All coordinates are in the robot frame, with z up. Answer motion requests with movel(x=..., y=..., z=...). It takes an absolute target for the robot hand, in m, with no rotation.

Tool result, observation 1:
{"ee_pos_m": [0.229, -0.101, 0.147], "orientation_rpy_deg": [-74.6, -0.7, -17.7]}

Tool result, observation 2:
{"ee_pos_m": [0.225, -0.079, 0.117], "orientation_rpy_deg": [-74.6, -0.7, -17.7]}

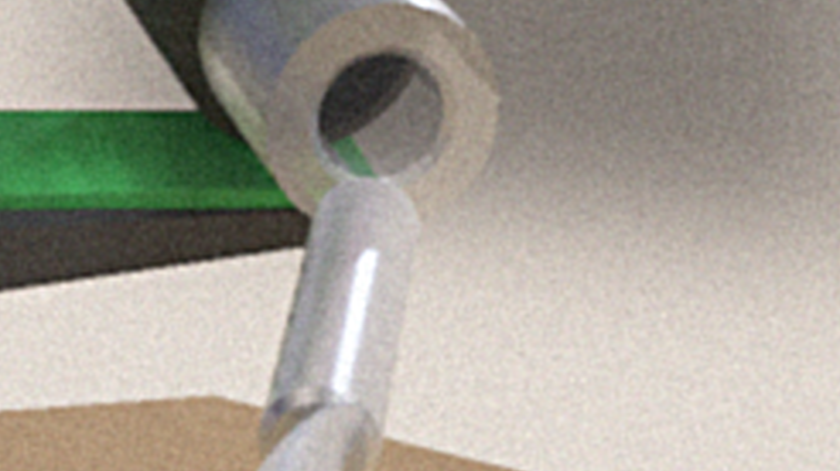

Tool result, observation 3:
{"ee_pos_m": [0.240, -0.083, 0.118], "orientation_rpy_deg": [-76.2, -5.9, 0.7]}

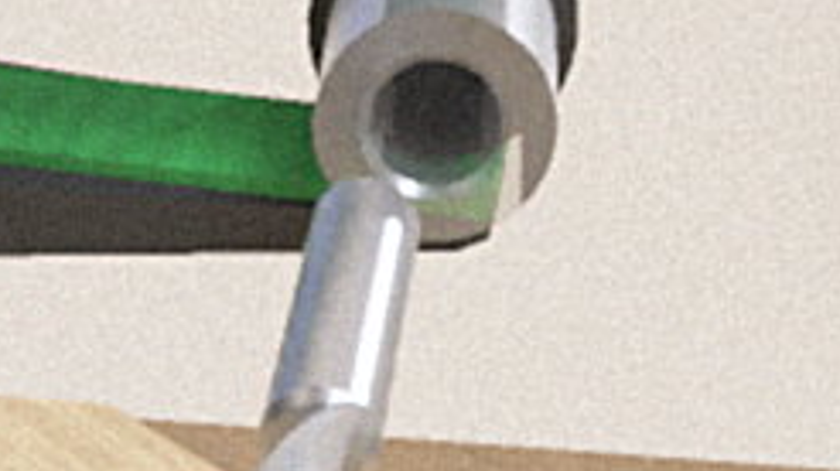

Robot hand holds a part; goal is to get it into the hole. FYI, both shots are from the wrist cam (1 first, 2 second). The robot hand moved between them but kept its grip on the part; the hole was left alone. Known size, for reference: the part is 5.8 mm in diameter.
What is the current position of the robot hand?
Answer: [0.240, -0.083, 0.118]
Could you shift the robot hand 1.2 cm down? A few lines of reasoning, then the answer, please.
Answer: Now at [0.240, -0.083, 0.118]
Move by [0.000, 0.000, -0.012]
x: 0.240 + 0.000 = 0.240
y: -0.083 + 0.000 = -0.083
z: 0.118 - 0.012 = 0.106
Final answer: movel(x=0.240, y=-0.083, z=0.106)
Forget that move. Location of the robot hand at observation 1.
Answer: [0.229, -0.101, 0.147]
